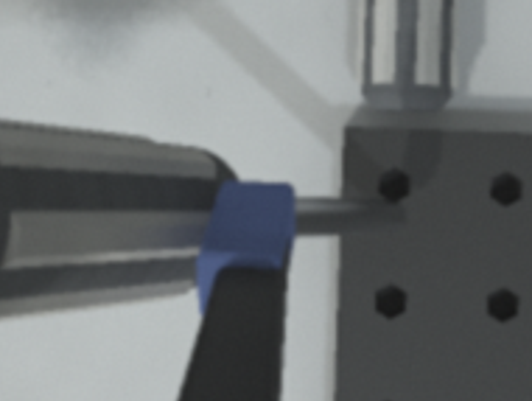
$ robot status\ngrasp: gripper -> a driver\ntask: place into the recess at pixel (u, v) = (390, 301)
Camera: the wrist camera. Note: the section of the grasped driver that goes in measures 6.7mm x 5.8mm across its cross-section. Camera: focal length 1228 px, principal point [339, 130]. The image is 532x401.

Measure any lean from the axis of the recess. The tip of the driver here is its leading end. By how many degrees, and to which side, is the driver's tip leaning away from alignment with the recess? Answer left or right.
23 degrees, right
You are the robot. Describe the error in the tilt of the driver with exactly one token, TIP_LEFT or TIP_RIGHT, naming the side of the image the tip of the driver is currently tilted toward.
TIP_RIGHT
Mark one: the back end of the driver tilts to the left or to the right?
left
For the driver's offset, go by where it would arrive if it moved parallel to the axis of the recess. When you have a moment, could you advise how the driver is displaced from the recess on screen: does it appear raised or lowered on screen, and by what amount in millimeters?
Raised, 18 mm
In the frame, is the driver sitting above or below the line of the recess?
Above
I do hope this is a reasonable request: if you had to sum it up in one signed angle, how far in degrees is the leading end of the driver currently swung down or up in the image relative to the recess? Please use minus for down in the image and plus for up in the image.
-2°
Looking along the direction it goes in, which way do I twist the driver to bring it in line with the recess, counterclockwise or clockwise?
Twist it 12° clockwise.
